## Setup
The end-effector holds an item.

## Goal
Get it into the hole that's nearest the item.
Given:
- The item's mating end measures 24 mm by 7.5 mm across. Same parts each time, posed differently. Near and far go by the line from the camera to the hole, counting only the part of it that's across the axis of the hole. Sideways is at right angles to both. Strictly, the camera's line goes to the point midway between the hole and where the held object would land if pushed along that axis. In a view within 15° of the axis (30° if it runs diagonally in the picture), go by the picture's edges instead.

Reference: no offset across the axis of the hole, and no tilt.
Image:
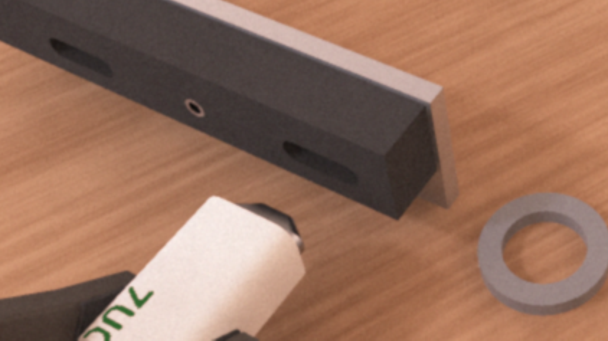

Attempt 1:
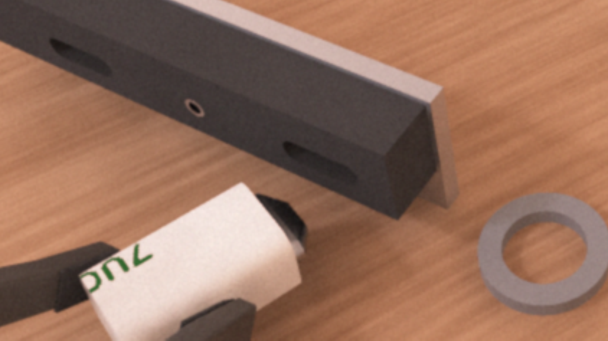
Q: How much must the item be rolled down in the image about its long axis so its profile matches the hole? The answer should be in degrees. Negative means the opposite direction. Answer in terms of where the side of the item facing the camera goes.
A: -1

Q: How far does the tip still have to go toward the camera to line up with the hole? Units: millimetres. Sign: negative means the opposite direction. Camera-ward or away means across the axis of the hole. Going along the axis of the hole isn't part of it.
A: 7
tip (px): (297, 216)
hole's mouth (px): (320, 163)
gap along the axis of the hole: 12 mm

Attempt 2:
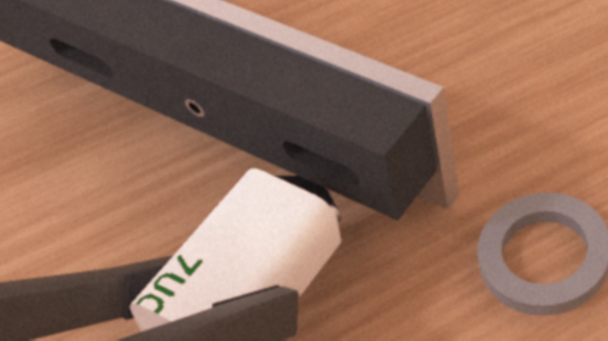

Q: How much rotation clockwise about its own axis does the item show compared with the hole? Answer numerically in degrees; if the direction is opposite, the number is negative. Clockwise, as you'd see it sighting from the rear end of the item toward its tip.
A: 4

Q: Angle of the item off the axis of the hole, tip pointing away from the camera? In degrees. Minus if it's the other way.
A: 1

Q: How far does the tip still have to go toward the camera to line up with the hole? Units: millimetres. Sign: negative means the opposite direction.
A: 3
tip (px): (312, 185)
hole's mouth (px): (320, 163)
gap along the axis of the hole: 5 mm

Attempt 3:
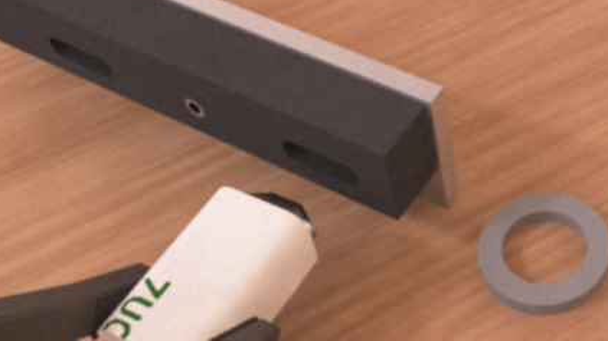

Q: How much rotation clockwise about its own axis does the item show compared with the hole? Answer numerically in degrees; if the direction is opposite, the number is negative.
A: 1

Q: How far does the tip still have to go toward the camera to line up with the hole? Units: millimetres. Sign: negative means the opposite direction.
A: 0
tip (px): (287, 201)
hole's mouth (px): (320, 163)
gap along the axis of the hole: 14 mm

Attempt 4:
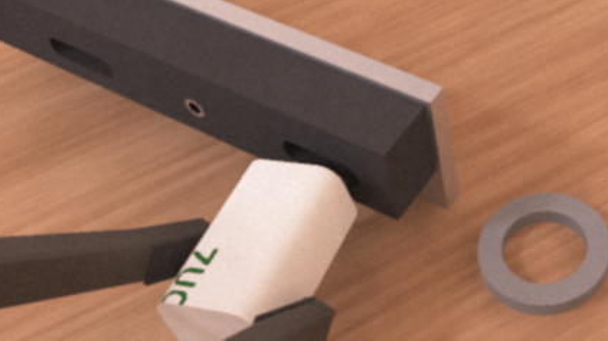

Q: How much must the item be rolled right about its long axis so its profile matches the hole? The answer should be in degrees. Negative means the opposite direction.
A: 11

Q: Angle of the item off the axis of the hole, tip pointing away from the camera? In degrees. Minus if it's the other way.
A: 6

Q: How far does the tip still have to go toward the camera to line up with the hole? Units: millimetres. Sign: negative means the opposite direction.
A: 0
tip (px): (318, 166)
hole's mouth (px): (320, 163)
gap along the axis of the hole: 1 mm

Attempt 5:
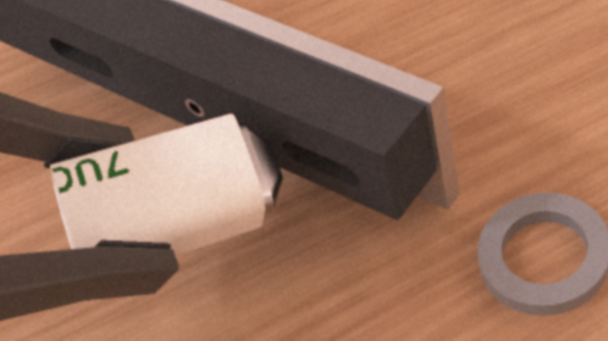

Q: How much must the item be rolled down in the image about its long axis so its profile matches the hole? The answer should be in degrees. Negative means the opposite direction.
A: -23
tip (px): (275, 161)
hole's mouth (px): (320, 163)
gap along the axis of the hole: 7 mm

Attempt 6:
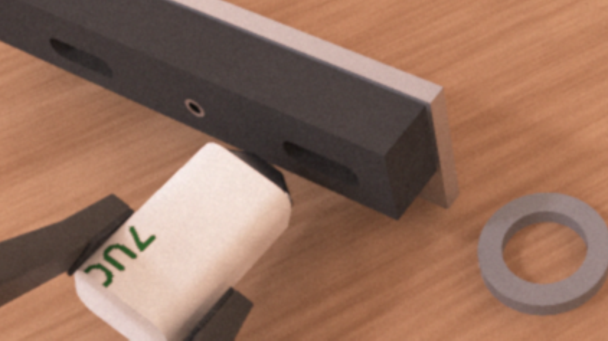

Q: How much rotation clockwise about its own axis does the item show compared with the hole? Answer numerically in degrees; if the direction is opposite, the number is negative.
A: 20

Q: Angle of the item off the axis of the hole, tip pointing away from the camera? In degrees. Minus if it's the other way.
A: 0
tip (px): (267, 165)
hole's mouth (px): (320, 163)
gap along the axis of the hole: 8 mm

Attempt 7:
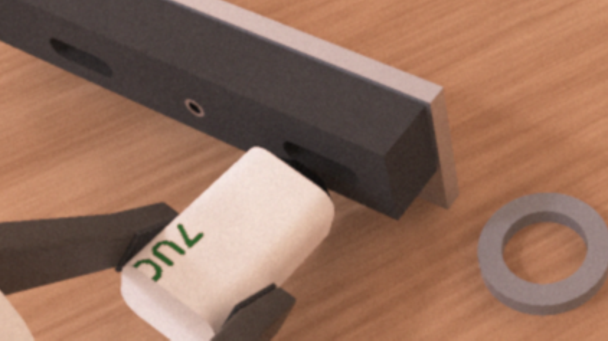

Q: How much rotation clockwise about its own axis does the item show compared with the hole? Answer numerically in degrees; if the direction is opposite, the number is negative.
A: 18

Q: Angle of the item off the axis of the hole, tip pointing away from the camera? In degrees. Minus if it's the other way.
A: 5

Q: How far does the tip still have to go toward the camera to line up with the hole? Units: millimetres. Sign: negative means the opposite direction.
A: 3
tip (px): (308, 173)
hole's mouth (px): (320, 163)
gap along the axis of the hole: 3 mm
